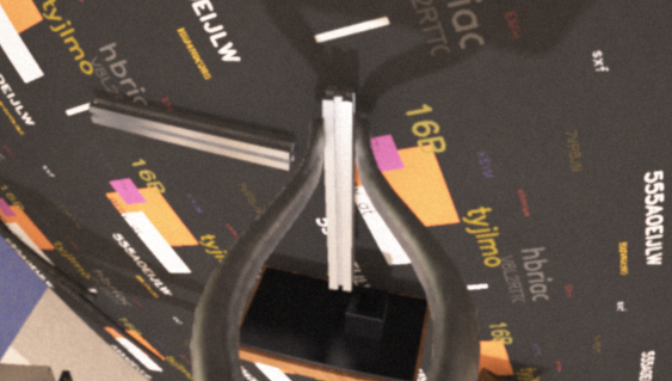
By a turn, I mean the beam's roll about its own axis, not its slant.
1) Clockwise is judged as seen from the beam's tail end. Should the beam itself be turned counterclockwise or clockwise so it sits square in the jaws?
Counterclockwise
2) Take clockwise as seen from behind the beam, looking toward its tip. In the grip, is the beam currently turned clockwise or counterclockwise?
Clockwise
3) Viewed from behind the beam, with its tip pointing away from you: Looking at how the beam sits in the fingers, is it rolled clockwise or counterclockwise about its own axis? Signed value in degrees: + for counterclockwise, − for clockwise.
-9
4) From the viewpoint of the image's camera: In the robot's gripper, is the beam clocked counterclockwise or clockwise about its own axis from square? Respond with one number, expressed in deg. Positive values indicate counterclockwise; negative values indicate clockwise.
-9
